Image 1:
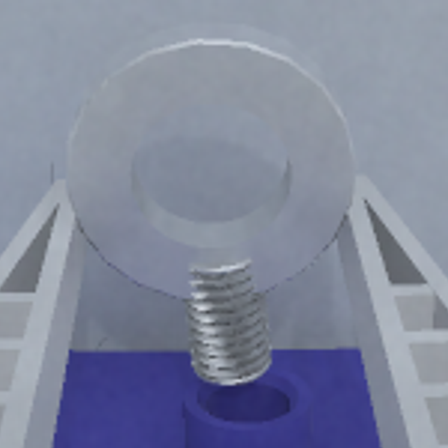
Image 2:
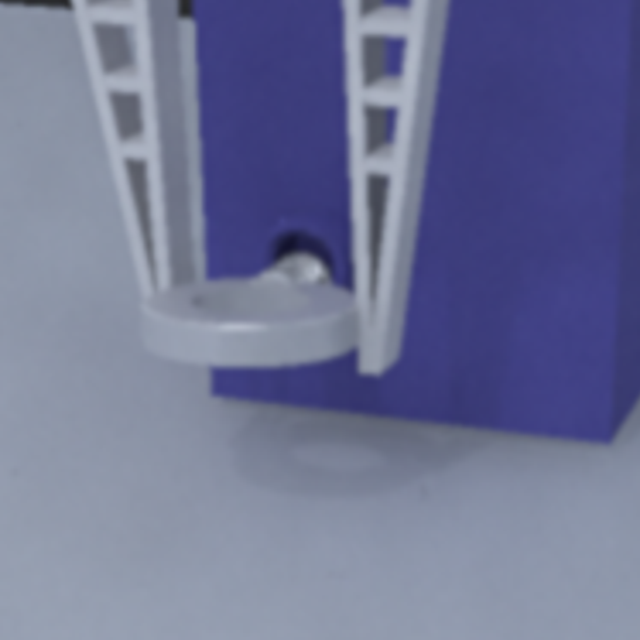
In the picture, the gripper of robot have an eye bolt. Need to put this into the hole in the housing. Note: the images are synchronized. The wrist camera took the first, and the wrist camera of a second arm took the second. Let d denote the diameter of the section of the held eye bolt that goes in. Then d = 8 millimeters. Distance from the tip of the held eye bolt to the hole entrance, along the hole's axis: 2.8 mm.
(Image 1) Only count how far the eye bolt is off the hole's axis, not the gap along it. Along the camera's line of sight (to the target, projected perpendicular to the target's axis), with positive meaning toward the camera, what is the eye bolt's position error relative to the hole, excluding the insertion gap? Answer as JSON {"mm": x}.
{"mm": -1.4}

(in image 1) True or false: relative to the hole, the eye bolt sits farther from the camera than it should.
True

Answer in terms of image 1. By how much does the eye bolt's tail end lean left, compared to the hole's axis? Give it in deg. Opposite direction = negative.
5

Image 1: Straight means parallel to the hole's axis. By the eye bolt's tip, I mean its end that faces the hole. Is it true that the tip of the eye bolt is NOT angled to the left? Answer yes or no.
yes

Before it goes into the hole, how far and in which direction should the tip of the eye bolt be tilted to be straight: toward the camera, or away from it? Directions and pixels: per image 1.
5° toward the camera

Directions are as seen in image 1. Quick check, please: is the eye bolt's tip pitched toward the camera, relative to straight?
No
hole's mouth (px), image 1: (247, 396)
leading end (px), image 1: (232, 364)
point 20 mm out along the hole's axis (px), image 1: (246, 208)
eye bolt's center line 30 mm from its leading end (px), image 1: (201, 81)
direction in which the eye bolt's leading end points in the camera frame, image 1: [0.09, 0.93, 0.36]
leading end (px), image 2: (303, 283)
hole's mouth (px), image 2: (300, 266)
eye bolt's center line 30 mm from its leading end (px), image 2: (229, 336)
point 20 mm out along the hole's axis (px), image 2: (241, 310)
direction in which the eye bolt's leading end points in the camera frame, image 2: [0.21, -0.34, 0.92]
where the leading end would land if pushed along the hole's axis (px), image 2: (311, 277)
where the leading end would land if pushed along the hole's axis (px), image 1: (232, 389)

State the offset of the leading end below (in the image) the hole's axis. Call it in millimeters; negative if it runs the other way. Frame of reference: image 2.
1.4
